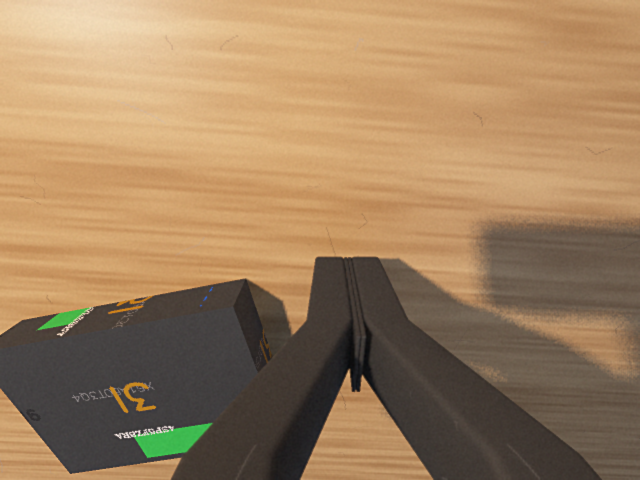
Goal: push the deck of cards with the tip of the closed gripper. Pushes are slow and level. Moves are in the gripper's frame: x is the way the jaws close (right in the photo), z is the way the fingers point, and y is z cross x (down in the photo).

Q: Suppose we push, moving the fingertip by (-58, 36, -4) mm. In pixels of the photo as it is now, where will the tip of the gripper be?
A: (191, 362)

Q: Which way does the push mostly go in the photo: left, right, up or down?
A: left

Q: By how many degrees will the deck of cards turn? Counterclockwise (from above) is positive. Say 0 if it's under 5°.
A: 0

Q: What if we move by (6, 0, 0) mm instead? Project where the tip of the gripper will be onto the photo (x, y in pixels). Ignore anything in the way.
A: (363, 280)

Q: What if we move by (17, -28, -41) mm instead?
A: (466, 285)
